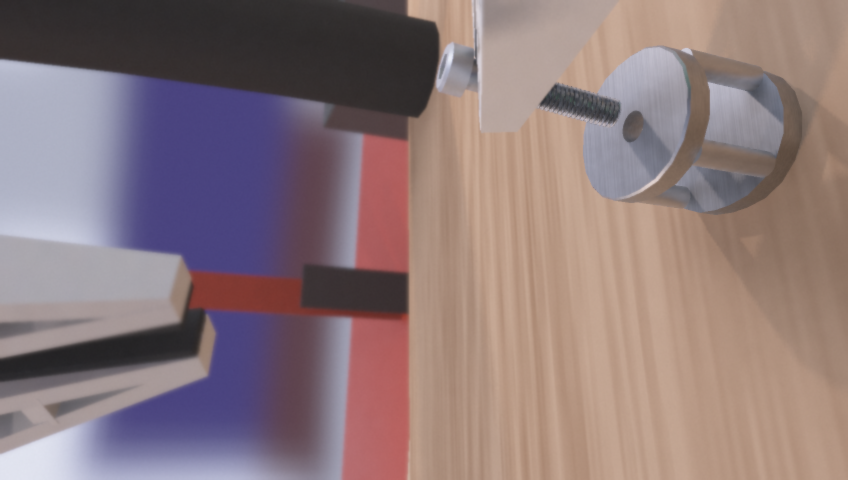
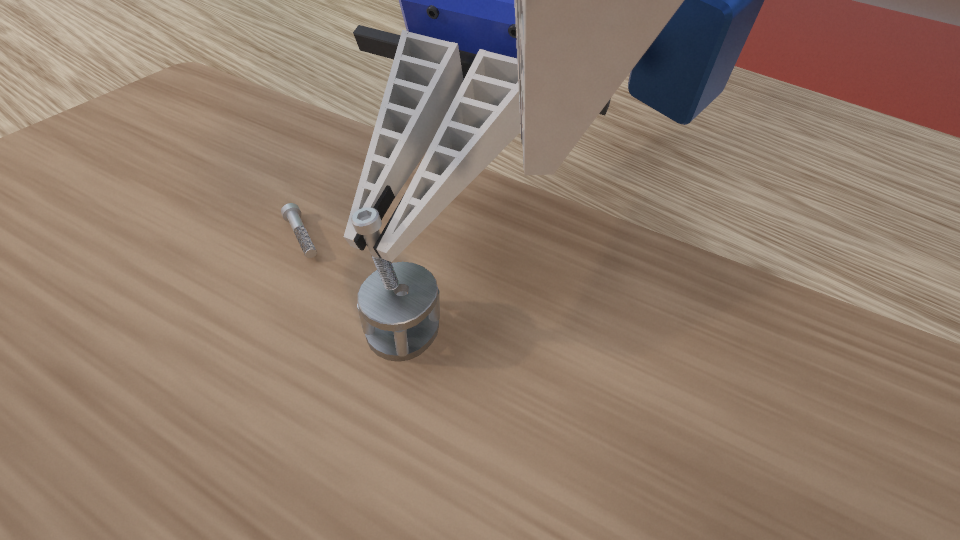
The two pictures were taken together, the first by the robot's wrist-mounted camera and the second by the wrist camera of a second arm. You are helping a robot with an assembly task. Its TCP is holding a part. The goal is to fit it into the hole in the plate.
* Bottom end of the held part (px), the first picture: [614, 114]
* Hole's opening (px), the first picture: [632, 126]
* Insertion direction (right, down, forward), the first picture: [0.94, 0.09, 0.32]
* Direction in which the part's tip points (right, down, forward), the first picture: [0.96, 0.20, 0.20]
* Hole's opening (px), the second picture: [401, 289]
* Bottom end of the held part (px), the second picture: [391, 284]
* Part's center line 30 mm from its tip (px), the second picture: [369, 228]
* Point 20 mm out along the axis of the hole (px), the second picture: [397, 254]
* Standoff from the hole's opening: 0.28 cm
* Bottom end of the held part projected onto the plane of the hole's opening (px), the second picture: [392, 289]
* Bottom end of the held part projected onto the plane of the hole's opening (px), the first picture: [625, 116]
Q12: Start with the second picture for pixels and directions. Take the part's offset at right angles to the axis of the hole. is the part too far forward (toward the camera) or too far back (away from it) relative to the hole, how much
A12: too far back, 0.9 mm
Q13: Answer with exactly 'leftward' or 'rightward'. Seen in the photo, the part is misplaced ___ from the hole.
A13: leftward
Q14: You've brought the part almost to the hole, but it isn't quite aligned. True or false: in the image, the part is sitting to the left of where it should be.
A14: True
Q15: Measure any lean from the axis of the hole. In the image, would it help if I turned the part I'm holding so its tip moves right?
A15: No
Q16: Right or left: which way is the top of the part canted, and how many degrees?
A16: Left, 9.0 degrees
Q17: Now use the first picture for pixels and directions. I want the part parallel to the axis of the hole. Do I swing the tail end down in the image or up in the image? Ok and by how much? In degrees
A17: Down, 4.0 degrees
